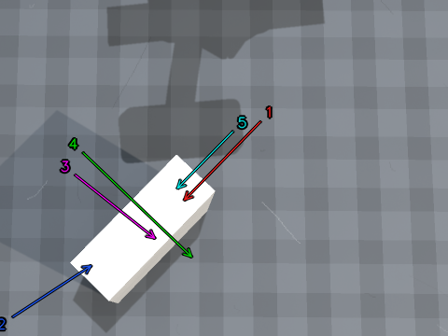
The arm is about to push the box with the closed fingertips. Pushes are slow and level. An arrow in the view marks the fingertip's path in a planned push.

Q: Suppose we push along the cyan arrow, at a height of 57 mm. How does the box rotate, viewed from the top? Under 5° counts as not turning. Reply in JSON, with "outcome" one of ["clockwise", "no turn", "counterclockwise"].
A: {"outcome": "no turn"}
